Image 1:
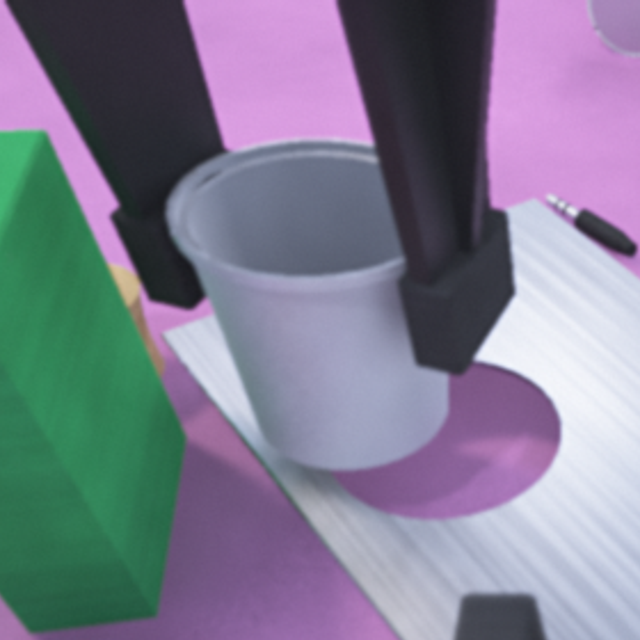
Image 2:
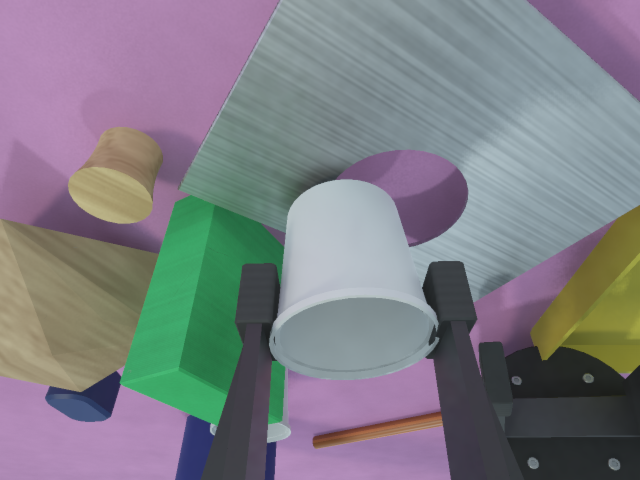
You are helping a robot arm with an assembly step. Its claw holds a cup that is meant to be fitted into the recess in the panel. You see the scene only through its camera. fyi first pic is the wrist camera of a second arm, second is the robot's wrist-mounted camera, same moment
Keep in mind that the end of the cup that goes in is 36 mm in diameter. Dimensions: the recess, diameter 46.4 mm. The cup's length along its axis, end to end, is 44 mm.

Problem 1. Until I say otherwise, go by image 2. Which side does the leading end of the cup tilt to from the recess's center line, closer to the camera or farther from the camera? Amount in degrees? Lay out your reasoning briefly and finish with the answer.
Leading end at [342, 221]
30 mm back along its center line: [350, 298]
If it were straight, that would be at [345, 300]
The difference has a component of 1.6 px closer to the camera
At about 1.92 px/mm, that's 1.6 / 1.92 = 0.8 mm
Its back end leans asin(0.8 / 30) = 2° that way, so its leading end points farther from the camera
Final answer: Farther, 2 deg

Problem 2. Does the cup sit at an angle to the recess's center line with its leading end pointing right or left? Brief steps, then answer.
Leading end at [342, 221]
30 mm back along its center line: [350, 298]
If it were straight, that would be at [345, 300]
The difference has a component of 4.8 px right
At about 3.56 px/mm, that's 4.8 / 3.56 = 1.3 mm
Its back end leans asin(1.3 / 30) = 2° that way, so its leading end points left
Final answer: Left

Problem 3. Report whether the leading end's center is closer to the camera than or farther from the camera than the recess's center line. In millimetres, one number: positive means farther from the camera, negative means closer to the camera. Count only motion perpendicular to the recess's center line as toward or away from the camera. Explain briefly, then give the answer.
Image 2: leading end at [342, 221], recess at [395, 205]
Image 1: leading end at [354, 405], recess at [446, 432]
Let g be the gap along the axis, d the offset away from image 2's camera, and s the offset to the right in image 2
s ≈ -17.8 mm
In image 2 it looks 2.3 mm out along the axis: 0.73 g + 0.68 d + 0.06 s = 2.3
In image 1 it looks 7.9 mm out along the axis: 0.73 g - 0.63 d - 0.28 s = 7.9
Solving: g = 4.3 mm, d = 0.3 mm
Final answer: +0.3

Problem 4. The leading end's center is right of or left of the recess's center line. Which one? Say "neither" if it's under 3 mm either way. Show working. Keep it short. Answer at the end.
Leading end at [342, 221], recess at [395, 205]
Gap along the axis ≈ 4.3 mm
Pushed straight in, it lands at [342, 212]
Its miss has a component of 54.3 px left
Scale that way ≈ 3.04 px/mm
Offset = 54.3 / 3.04 = 17.9 mm
Final answer: Left
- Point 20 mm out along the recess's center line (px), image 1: [432, 354]
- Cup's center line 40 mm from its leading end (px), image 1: [319, 223]
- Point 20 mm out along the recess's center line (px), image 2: [403, 253]
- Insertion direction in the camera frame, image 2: [-0.01, -0.76, 0.65]
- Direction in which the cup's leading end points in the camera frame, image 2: [-0.05, -0.73, 0.68]
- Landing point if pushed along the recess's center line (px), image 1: [358, 421]

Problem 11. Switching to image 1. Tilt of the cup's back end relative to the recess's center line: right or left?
Right

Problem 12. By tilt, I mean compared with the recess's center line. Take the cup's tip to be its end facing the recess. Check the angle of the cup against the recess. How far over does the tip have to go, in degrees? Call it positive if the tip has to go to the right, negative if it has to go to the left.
+3°
